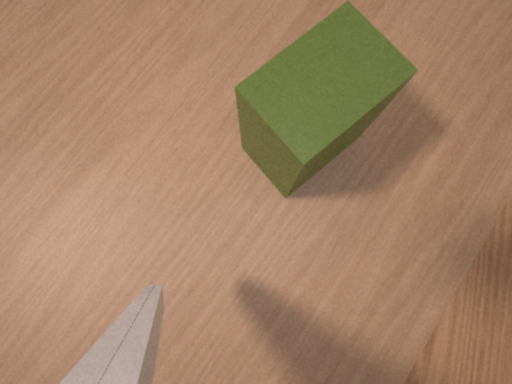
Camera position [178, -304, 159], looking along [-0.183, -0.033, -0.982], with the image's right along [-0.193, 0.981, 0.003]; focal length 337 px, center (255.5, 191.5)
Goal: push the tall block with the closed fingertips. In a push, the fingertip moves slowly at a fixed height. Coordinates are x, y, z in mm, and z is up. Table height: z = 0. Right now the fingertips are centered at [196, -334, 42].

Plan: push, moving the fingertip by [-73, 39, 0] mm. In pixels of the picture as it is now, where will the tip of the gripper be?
[308, 114]

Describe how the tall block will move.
It slides along with almost no turn.

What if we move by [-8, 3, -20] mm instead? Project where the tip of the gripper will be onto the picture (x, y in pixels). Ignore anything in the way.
[182, 269]

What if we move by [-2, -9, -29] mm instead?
[156, 276]

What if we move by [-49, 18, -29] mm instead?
[243, 180]
